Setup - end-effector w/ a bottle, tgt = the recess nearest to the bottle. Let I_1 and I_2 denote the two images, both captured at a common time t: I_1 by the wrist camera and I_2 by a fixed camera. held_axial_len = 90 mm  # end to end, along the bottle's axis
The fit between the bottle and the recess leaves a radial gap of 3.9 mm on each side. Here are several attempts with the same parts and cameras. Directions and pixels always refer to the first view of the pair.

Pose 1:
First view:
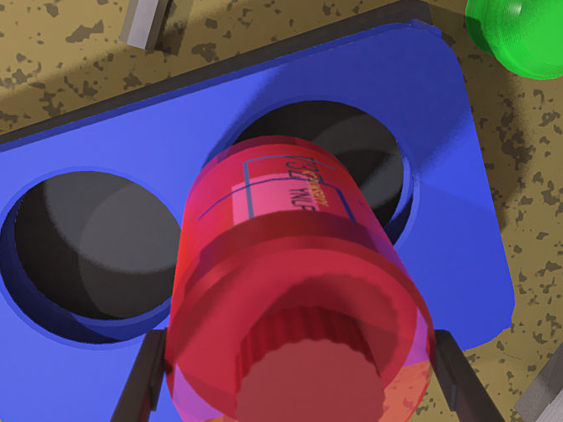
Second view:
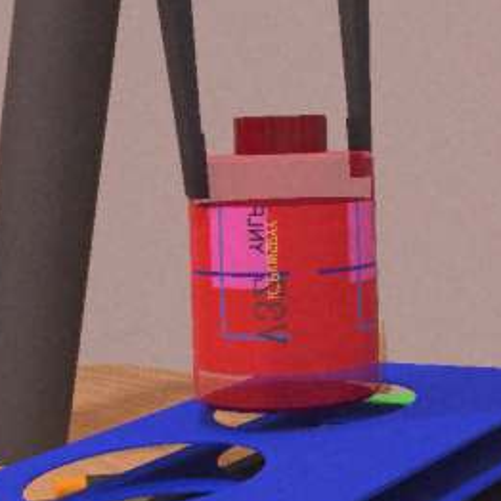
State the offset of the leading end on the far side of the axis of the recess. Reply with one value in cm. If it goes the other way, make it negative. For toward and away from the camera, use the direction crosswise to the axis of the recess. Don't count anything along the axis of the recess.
0.37
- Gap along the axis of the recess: 0.56 cm

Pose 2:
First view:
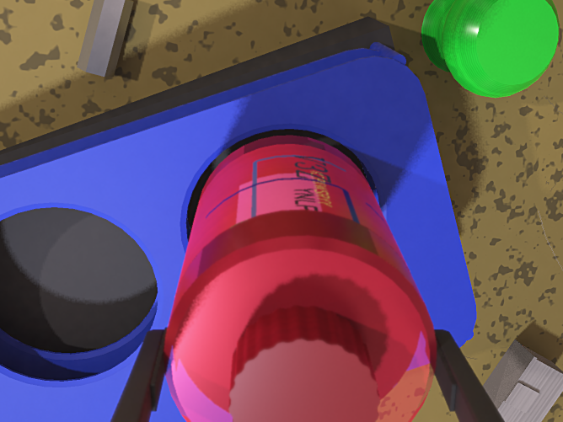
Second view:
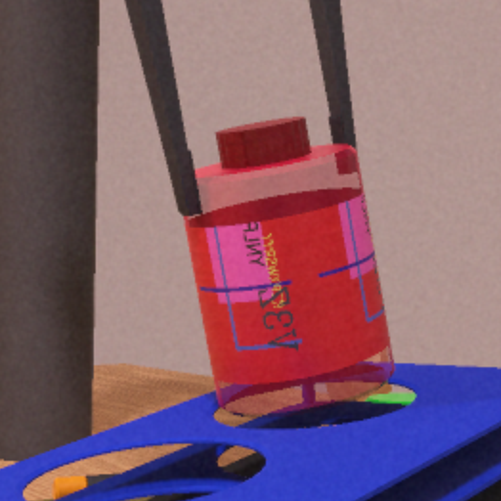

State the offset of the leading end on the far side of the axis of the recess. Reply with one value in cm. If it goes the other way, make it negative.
-0.33
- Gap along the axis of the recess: 0.35 cm

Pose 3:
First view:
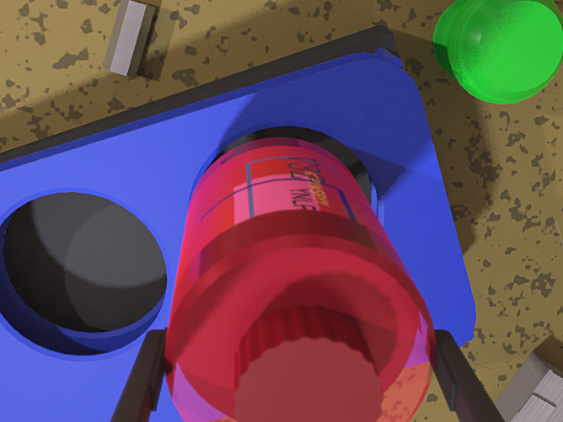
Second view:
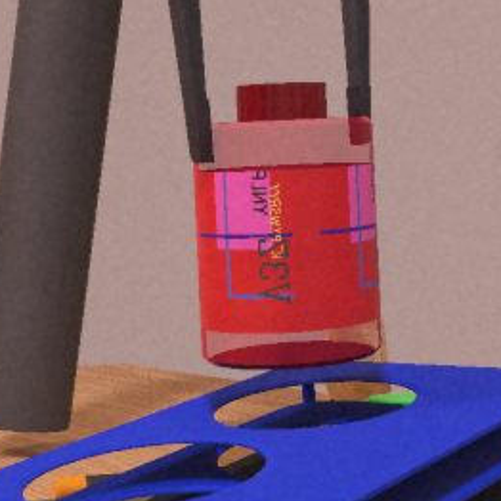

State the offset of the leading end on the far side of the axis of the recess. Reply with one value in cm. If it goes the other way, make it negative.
-0.53
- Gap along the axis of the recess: 1.59 cm

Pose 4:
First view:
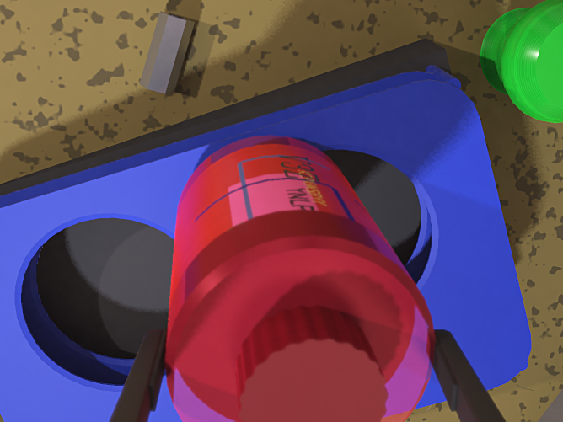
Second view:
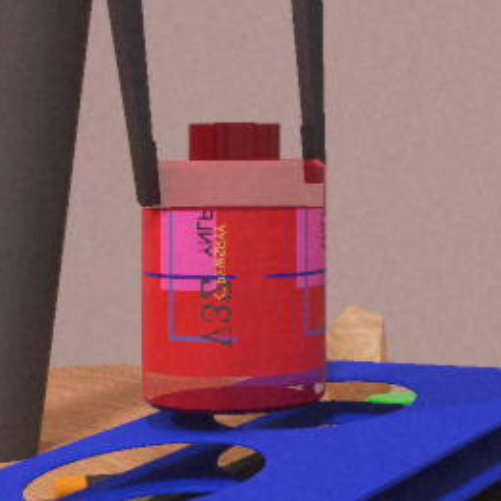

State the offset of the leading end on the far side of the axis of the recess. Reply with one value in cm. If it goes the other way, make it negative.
-1.44
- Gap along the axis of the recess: 0.43 cm

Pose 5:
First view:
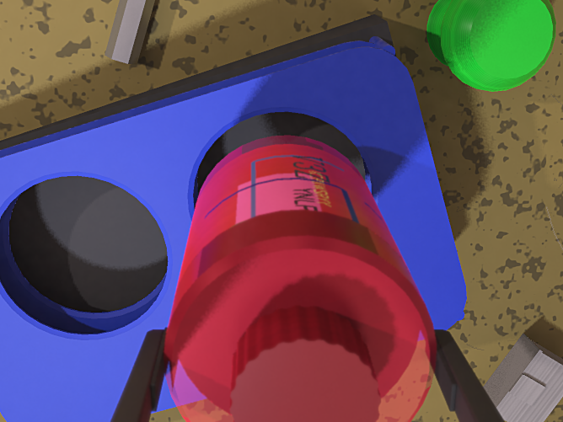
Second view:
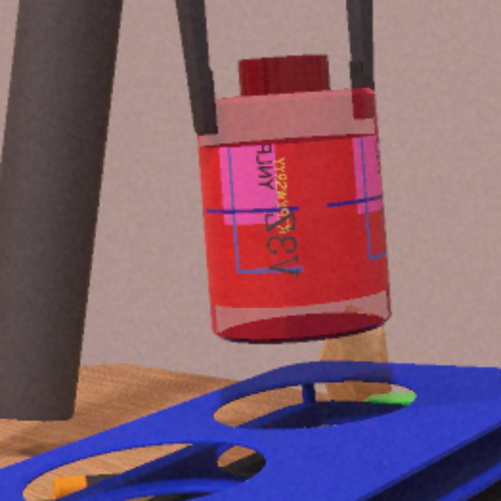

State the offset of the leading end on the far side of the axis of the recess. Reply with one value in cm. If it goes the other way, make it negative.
-0.30
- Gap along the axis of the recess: 2.45 cm

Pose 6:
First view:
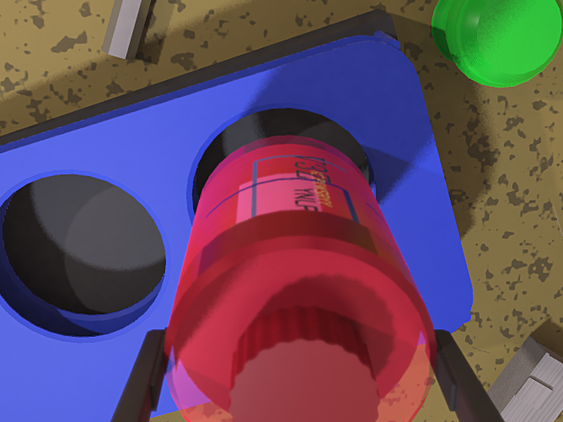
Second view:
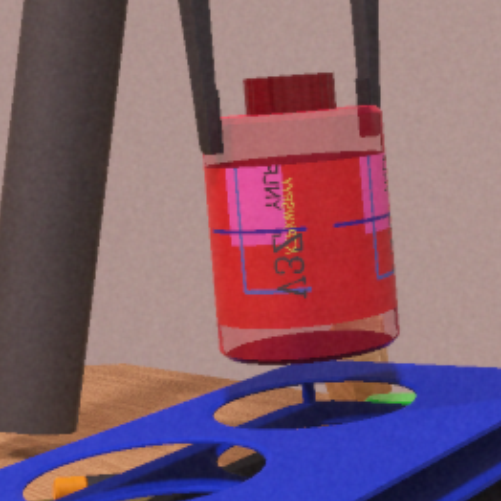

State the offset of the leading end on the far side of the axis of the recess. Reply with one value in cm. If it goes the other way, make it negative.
0.00
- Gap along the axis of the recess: 1.83 cm
